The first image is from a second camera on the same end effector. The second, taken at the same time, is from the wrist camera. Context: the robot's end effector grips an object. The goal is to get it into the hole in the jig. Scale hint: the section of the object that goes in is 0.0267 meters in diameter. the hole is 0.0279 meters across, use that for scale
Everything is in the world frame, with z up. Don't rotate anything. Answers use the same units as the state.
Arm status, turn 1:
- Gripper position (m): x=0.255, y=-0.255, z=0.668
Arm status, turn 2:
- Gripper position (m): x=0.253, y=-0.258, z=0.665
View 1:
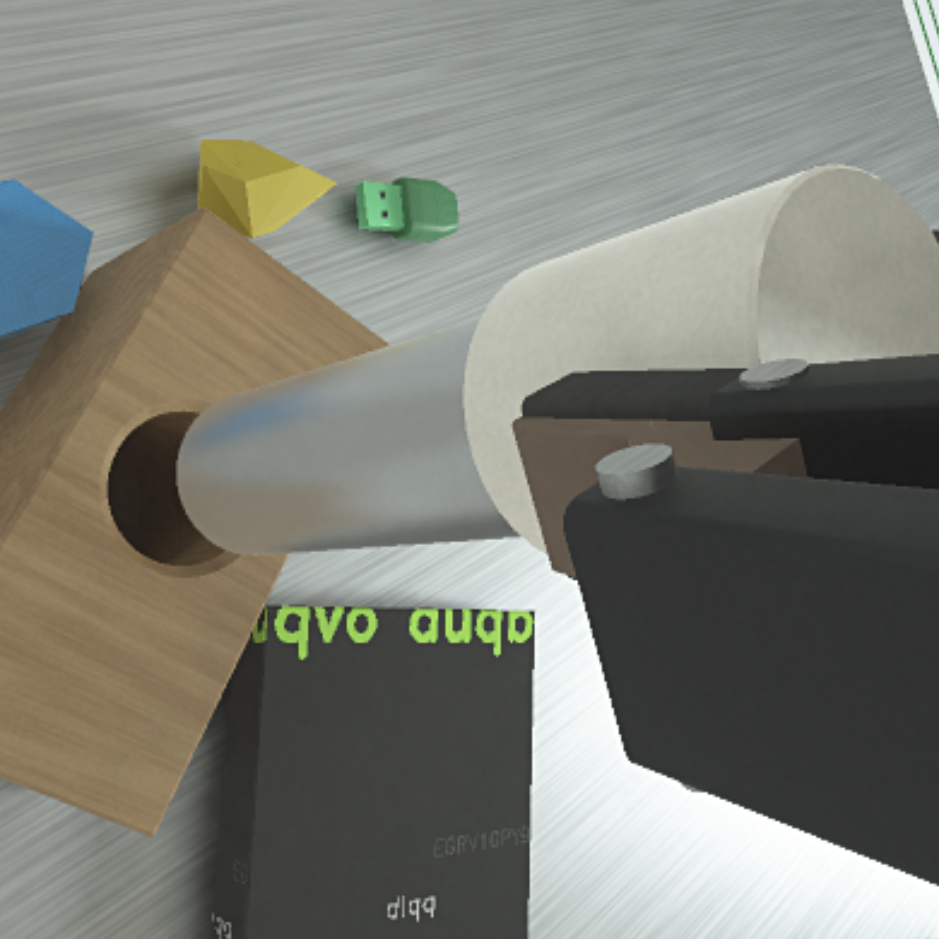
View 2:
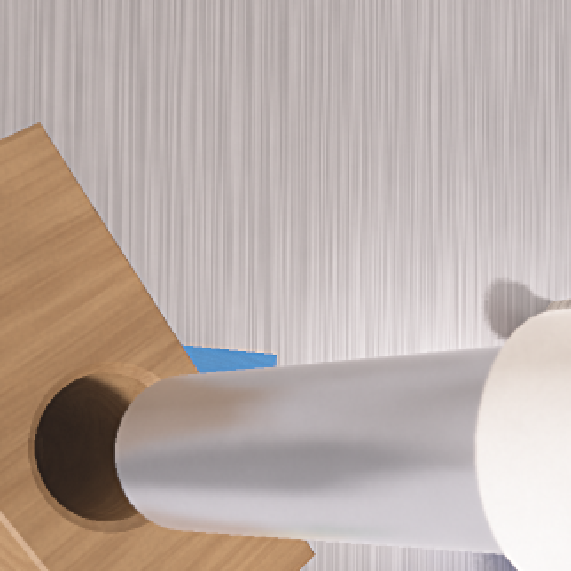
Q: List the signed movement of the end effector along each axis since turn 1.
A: x=-0.002, y=-0.003, z=-0.003
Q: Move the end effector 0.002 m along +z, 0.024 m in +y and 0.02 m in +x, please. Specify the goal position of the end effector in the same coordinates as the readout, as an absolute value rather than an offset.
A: x=0.273, y=-0.234, z=0.667
